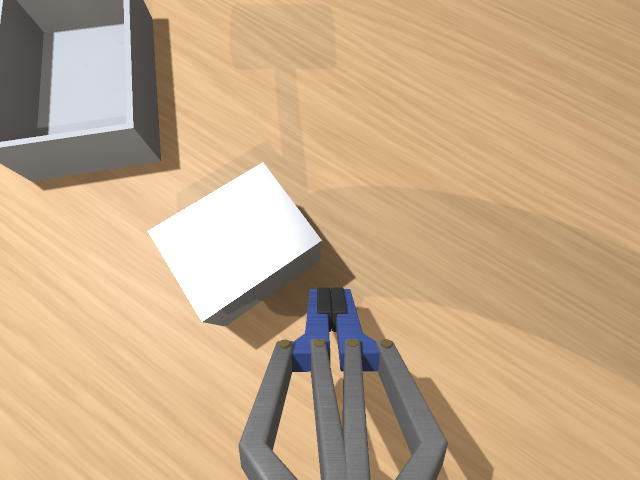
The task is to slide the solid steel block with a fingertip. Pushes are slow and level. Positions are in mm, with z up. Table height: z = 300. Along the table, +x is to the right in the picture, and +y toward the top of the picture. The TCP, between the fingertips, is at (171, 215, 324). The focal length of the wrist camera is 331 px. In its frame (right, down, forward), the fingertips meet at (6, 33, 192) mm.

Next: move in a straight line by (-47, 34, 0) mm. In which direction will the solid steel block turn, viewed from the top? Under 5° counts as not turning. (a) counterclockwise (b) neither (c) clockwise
a
